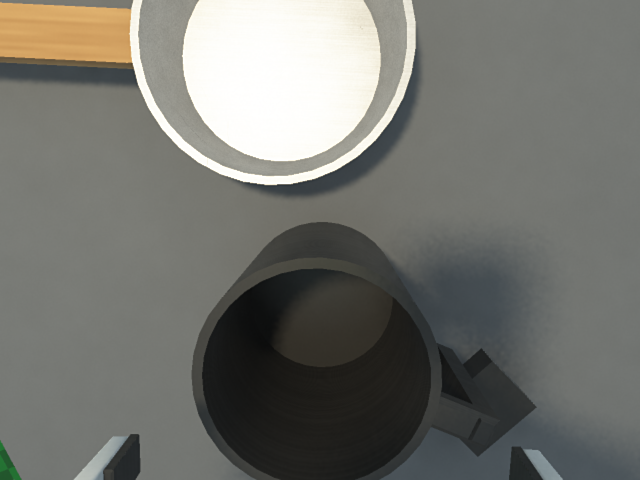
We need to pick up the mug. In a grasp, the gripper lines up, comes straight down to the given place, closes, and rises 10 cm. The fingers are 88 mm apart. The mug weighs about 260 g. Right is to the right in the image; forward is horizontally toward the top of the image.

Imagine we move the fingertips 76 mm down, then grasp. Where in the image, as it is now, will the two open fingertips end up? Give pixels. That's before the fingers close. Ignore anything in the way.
[214, 341] and [438, 347]

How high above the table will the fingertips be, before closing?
71 mm

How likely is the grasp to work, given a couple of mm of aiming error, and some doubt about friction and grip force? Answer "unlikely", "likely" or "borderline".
borderline

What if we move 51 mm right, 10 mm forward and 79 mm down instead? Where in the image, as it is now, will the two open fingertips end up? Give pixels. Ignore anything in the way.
[344, 315] and [568, 321]

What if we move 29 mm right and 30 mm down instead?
[274, 396] and [571, 405]
